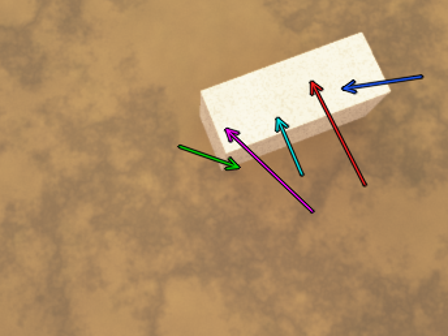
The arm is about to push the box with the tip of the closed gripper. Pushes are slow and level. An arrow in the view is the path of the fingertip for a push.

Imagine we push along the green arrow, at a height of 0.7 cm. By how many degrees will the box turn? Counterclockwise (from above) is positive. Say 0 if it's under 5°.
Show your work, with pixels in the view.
The push goes from (179, 146) to (238, 167).
In the view, it goes mostly right.
The center of mass is at (288, 104). Projected to the push's height, it's at (284, 112).
The push's line passes below the center of mass.
Pushing right, below the center of mass, turns it counterclockwise.
Answer: 12
